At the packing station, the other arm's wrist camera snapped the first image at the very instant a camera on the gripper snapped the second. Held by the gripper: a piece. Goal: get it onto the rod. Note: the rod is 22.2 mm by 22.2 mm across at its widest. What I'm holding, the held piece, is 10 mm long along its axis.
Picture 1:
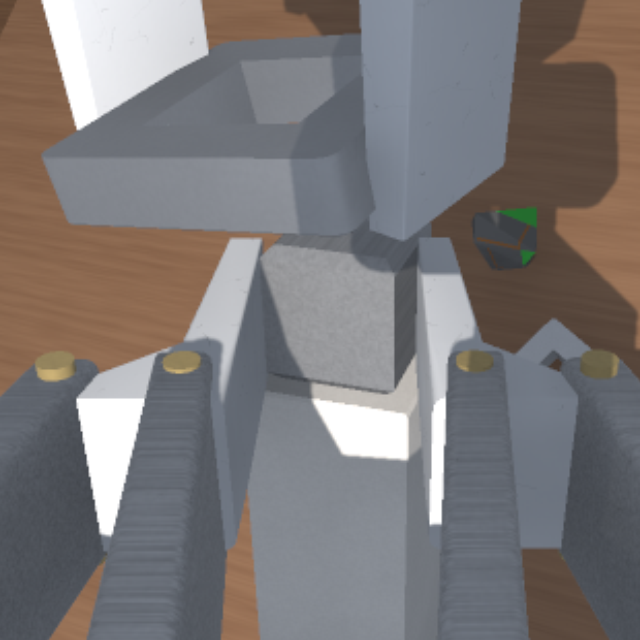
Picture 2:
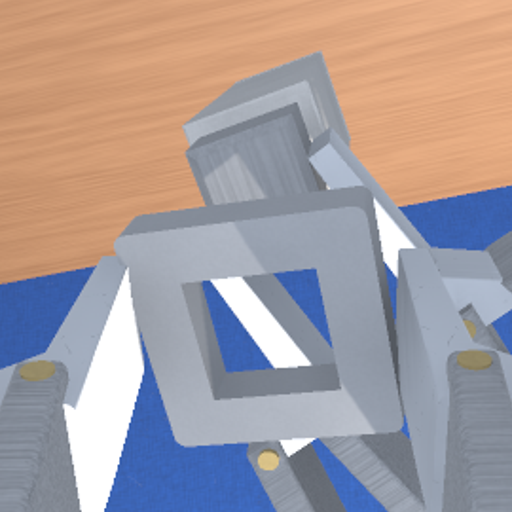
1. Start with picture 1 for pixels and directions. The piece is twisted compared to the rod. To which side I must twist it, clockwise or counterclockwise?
Counterclockwise
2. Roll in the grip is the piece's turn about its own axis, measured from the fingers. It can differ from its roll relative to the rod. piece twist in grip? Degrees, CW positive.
-10°
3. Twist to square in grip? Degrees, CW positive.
+10°
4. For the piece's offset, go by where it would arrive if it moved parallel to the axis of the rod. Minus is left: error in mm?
-9 mm
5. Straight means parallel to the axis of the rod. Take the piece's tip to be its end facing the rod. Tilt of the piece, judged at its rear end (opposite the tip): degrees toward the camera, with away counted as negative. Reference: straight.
3°
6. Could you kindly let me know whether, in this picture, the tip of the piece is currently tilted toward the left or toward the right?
The tip is tilted toward the right.
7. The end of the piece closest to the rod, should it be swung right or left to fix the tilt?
It should be swung left.
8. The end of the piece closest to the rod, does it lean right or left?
It leans right.
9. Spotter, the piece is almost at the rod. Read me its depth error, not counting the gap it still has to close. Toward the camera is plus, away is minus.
+17 mm
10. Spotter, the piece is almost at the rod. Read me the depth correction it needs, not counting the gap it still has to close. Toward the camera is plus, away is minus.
-17 mm
